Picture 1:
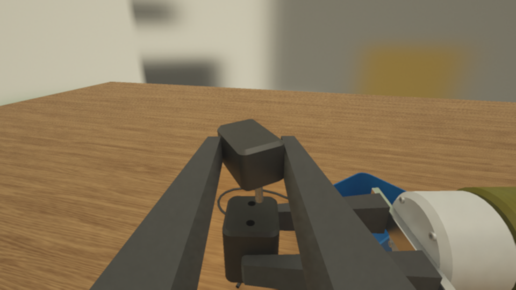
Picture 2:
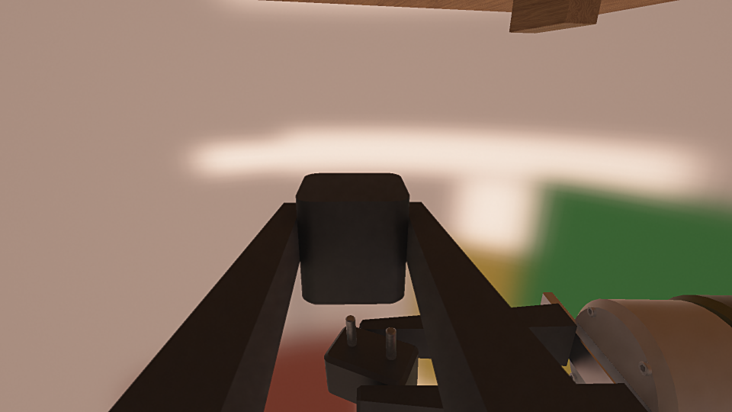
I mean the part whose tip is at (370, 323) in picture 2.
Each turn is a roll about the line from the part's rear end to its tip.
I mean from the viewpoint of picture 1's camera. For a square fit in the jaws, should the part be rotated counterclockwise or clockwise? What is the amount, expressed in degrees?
Clockwise, 24 degrees
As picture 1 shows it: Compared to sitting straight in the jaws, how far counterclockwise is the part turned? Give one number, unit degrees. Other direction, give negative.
+24
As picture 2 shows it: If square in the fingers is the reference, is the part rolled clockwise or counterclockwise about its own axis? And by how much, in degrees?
Clockwise, 24 degrees
